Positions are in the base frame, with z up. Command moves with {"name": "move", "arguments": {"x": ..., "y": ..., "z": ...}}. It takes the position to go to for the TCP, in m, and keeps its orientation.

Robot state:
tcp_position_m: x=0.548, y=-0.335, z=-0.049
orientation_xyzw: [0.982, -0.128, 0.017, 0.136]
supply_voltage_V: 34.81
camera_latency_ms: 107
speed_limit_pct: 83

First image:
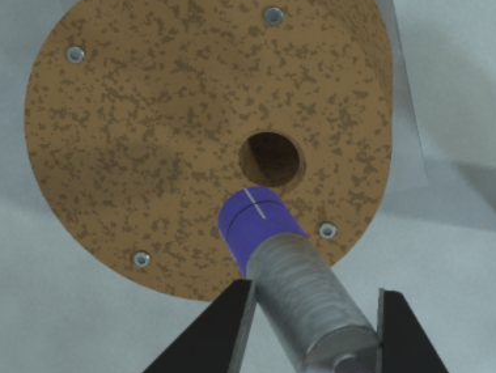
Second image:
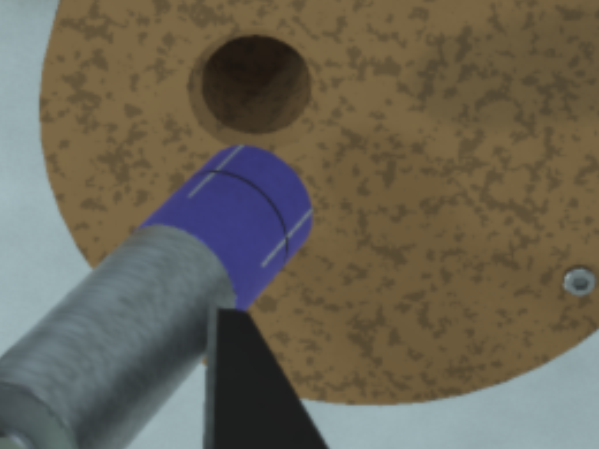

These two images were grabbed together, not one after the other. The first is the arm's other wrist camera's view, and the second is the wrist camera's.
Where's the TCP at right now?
x=0.548, y=-0.335, z=-0.049
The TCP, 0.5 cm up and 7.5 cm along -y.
{"name": "move", "arguments": {"x": 0.548, "y": -0.410, "z": -0.044}}
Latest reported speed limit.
83%
